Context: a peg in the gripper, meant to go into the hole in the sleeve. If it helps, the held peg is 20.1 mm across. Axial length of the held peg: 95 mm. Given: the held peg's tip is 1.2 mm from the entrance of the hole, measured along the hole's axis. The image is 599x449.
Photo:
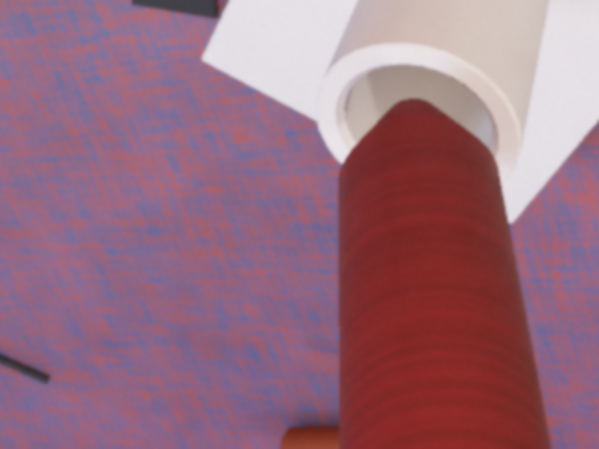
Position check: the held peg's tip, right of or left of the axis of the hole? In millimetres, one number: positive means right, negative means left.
-0.7
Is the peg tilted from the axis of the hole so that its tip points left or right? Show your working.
Tip at [413, 120]
30 mm back along its center line: [429, 296]
If it were straight, that would be at [356, 299]
The difference has a component of 69.4 px right
At about 9.15 px/mm, that's 69.4 / 9.15 = 7.6 mm
Its tail end leans asin(7.6 / 30) = 15° that way, so its tip points left
Final answer: left
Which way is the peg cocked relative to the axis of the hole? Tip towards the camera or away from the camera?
away
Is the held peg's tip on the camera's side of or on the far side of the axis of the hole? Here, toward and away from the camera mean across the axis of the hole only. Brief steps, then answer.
Tip at [413, 120], hole at [415, 129]
Gap along the axis ≈ 1.2 mm
Pushed straight in, it lands at [414, 114]
Its miss has a component of 13.6 px towards the camera
Scale that way ≈ 5.42 px/mm
Offset = 13.6 / 5.42 = 2.5 mm
Final answer: camera's side
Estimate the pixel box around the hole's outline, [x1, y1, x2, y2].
[342, 69, 491, 186]
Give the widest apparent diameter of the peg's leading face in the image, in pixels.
56
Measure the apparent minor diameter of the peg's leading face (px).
44
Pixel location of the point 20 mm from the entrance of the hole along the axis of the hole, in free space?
[380, 240]
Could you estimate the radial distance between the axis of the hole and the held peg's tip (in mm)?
2.6
